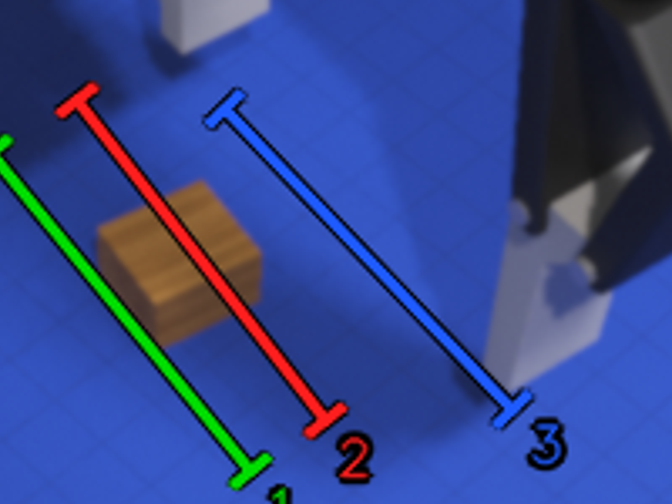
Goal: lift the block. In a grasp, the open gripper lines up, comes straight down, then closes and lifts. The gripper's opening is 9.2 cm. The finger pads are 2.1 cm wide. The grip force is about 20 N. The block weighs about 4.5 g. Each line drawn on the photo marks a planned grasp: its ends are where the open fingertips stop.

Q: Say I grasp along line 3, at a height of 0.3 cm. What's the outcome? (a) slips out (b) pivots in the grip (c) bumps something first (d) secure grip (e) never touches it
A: e
